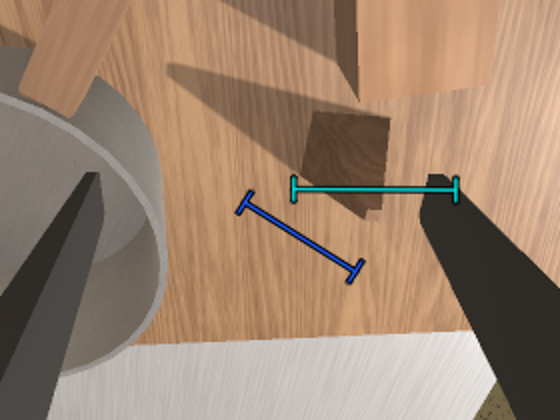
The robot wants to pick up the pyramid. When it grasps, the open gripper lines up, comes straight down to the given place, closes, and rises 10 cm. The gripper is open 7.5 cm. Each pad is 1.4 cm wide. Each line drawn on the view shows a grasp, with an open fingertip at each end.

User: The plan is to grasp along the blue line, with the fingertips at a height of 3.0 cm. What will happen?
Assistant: The fingers miss it, and close on air.
